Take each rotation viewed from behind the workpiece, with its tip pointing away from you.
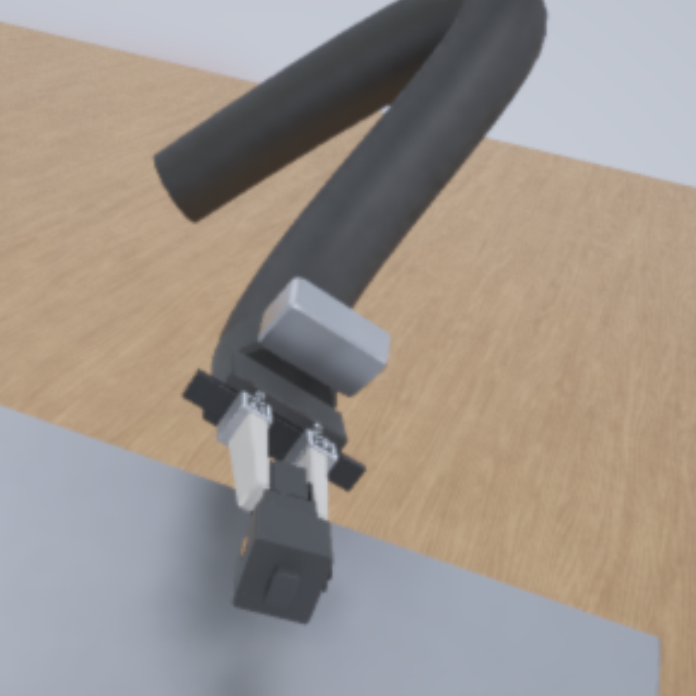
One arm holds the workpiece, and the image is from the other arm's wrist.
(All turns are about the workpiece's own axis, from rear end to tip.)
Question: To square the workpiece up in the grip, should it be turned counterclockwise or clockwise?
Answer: Counterclockwise
